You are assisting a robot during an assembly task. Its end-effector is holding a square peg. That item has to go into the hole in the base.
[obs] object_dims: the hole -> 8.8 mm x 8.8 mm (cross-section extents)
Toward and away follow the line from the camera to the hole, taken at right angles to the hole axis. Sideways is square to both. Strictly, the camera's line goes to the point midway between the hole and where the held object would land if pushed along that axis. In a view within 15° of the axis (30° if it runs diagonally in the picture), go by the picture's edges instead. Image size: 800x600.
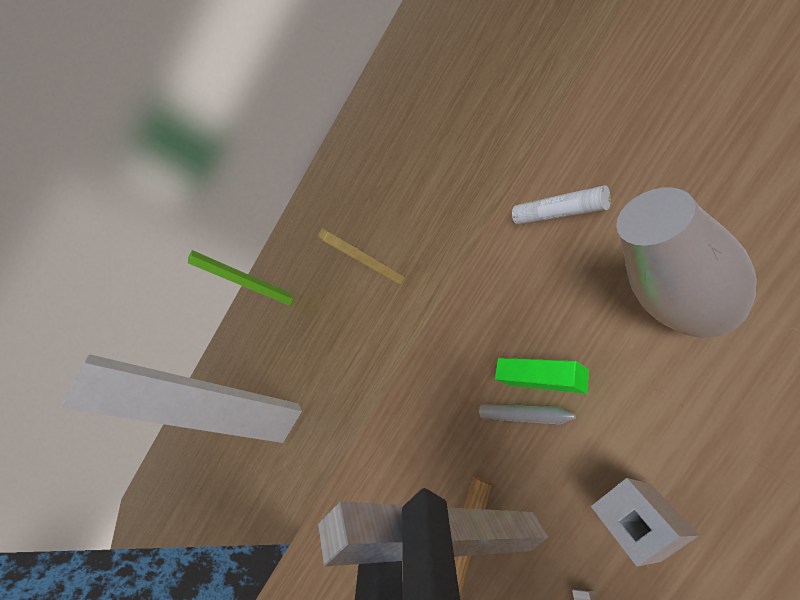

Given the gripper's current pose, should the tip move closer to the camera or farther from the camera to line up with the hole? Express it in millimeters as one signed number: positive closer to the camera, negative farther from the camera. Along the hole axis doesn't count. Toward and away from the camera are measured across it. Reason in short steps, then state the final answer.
Tip at [532, 531], hole at [634, 525]
Gap along the axis ≈ 67.1 mm
Pushed straight in, it lands at [603, 530]
Its miss has a component of 32.6 px farther from the camera
Scale that way ≈ 2.36 px/mm
Offset = 32.6 / 2.36 = 13.8 mm
So: 13.8

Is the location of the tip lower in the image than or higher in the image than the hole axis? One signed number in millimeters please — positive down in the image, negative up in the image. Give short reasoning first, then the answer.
Tip at [532, 531], hole at [634, 525]
Gap along the axis ≈ 67.1 mm
Pushed straight in, it lands at [603, 530]
Its miss has a component of 5.2 px down in the image
Scale that way ≈ 2.73 px/mm
Offset = 5.2 / 2.73 = 1.9 mm
So: 1.9

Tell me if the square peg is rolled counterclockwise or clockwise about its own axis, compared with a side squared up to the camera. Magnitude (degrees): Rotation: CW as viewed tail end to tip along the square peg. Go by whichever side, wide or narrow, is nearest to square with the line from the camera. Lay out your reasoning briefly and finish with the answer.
Across its tip, its midline runs from [525, 518] to [539, 544]
Square to the camera, that would run from [529, 517] to [534, 545]
So it's rolled about 27° counterclockwise
So: 27 deg counterclockwise

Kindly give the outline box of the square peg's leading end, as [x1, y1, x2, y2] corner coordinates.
[516, 512, 548, 551]

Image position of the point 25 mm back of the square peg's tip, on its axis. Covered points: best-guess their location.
[492, 531]

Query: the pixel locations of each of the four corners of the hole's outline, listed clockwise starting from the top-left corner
[618, 521], [634, 509], [651, 530], [635, 541]

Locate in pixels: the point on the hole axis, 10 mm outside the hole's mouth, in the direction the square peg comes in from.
[627, 525]

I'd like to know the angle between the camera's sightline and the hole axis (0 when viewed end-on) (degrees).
16

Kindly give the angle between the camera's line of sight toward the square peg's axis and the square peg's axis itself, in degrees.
28
